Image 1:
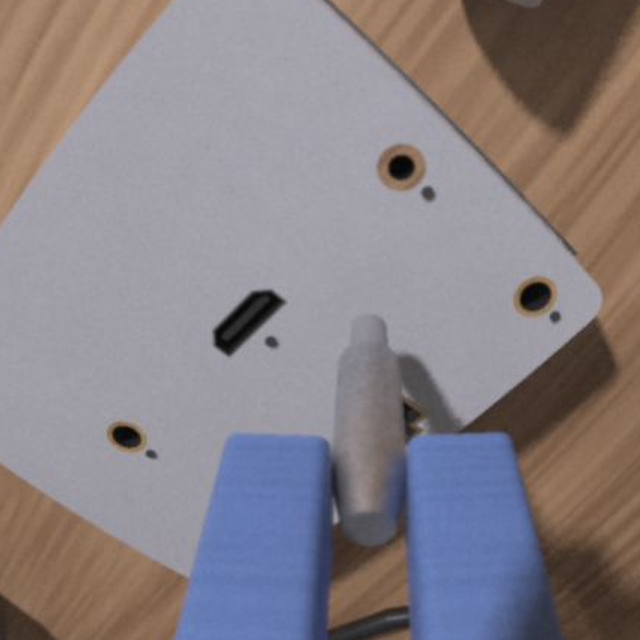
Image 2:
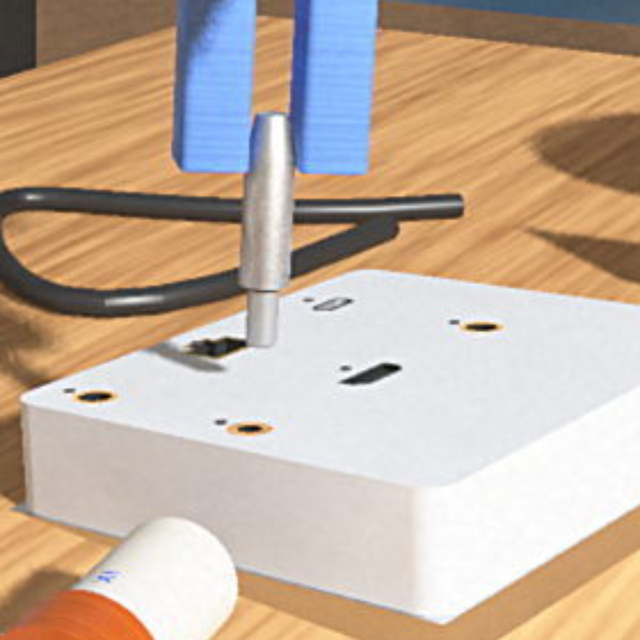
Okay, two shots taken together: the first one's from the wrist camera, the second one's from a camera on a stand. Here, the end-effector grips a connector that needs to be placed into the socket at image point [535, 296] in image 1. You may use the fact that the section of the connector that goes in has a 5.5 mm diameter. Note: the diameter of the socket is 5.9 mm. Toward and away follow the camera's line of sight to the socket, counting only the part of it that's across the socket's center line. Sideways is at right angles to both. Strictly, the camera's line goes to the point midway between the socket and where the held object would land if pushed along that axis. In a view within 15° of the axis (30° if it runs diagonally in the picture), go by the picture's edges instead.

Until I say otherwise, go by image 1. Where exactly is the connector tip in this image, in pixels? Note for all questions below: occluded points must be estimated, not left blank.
[368, 326]

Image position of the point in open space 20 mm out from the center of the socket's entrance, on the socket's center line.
[576, 362]

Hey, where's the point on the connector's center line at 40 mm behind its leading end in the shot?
[368, 524]

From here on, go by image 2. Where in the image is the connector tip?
[260, 345]

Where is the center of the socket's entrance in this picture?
[94, 397]

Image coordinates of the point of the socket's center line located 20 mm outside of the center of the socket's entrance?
[88, 285]

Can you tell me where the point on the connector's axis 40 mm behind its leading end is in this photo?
[272, 117]

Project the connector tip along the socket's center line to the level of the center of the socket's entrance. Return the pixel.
[262, 386]

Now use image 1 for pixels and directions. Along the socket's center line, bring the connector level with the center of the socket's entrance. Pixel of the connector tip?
[365, 302]

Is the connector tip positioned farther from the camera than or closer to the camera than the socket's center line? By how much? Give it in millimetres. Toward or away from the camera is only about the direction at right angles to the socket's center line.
Closer, 11.5 mm

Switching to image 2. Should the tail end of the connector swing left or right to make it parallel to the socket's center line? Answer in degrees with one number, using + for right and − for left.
-5
